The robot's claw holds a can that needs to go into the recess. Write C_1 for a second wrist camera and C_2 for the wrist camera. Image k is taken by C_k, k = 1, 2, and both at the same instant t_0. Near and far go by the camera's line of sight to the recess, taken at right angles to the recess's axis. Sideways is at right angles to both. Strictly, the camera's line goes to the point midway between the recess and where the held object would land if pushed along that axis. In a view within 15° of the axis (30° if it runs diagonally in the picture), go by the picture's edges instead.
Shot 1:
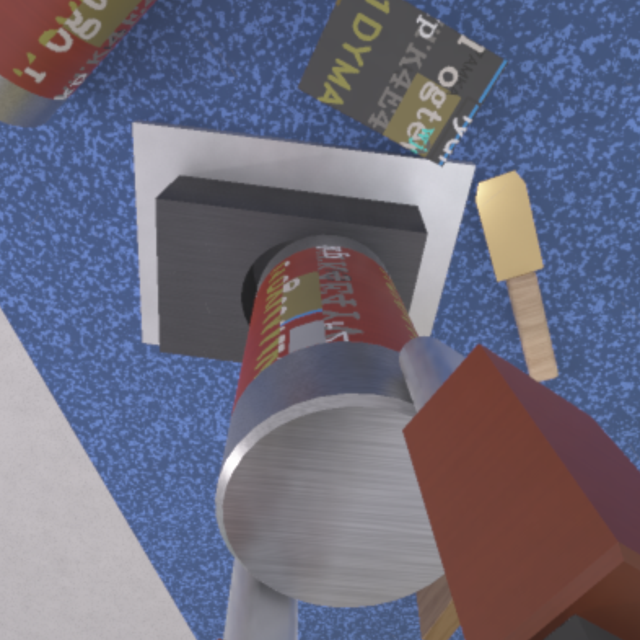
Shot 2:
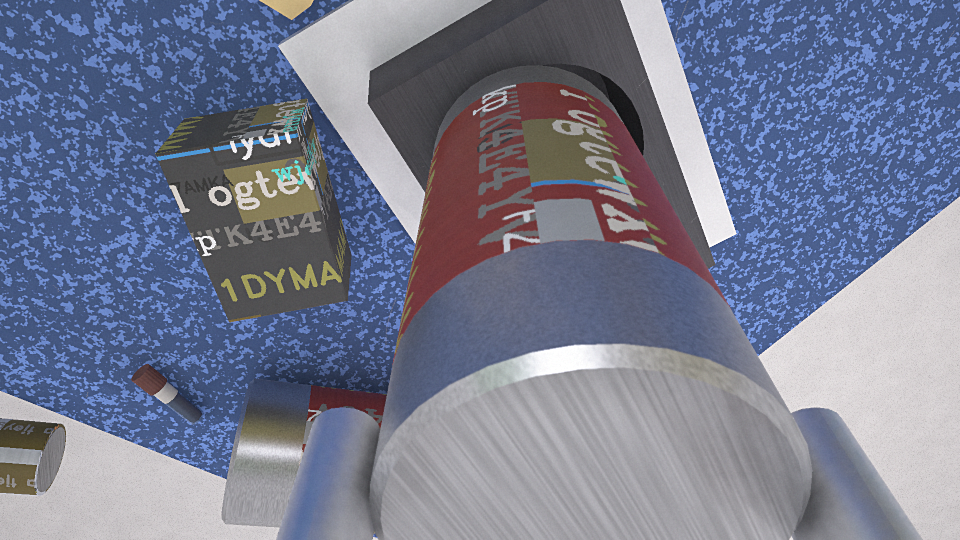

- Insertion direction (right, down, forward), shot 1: [0.08, -0.49, 0.87]
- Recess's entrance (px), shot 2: (550, 162)
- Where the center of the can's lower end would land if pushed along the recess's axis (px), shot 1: (325, 294)
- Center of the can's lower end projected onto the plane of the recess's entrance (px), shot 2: (526, 154)
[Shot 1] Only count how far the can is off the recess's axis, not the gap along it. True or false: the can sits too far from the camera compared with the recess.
False
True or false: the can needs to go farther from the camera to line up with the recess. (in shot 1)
True
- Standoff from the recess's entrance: 6.1 mm
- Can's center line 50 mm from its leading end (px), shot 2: (541, 232)
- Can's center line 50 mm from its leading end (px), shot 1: (330, 347)
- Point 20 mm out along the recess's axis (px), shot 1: (306, 323)
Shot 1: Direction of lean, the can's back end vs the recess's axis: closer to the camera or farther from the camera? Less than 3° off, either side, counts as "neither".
Closer
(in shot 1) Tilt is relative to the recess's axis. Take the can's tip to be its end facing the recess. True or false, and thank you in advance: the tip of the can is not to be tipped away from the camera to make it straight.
True
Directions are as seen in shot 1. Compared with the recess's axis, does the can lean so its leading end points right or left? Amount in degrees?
Left, 4°
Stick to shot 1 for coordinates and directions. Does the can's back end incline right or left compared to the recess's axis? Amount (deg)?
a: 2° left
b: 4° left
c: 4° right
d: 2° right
c
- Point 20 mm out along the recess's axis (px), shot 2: (564, 186)
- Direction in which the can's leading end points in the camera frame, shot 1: [0.00, -0.38, 0.92]
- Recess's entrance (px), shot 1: (309, 303)
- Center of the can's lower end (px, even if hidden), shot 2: (529, 161)
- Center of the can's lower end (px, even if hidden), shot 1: (324, 300)
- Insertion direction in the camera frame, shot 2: [-0.14, -0.52, 0.84]
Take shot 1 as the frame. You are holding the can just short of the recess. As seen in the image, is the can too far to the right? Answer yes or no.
Yes
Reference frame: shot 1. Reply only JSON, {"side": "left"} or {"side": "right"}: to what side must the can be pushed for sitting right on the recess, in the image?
{"side": "left"}
